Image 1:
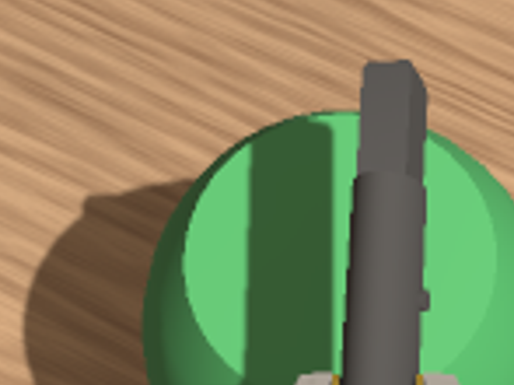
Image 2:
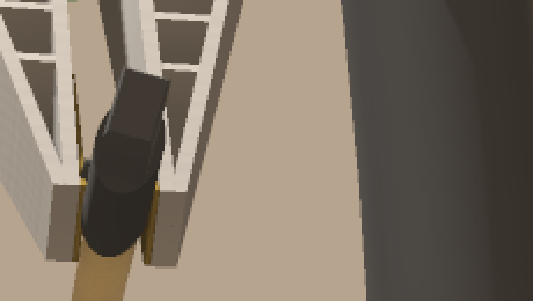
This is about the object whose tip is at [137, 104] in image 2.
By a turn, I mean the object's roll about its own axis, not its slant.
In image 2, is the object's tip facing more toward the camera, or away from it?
toward
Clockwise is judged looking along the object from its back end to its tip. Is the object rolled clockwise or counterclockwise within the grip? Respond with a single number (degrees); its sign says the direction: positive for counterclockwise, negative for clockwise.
+14
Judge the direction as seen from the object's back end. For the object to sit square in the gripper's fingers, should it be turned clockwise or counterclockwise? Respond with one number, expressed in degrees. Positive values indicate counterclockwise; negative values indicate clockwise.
-14
